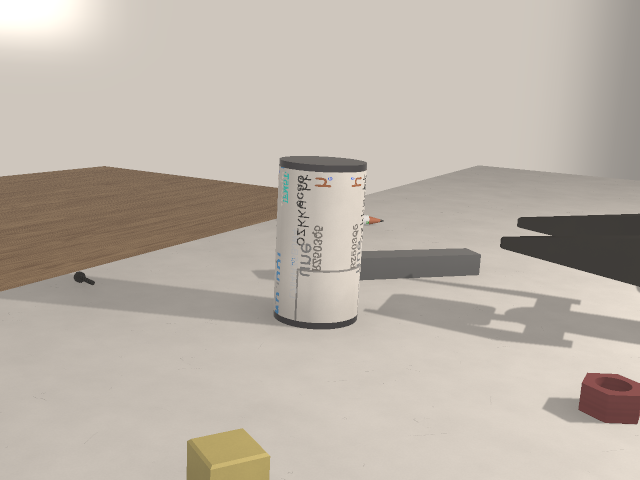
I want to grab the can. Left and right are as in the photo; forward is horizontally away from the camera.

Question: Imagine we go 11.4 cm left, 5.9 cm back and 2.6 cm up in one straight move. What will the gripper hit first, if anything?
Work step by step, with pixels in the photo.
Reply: Path of the gripper's tip: (509, 231) to (381, 204)
Height above the table: 6.7 cm to 9.3 cm
Nothing is in the way.
Answer: Nothing
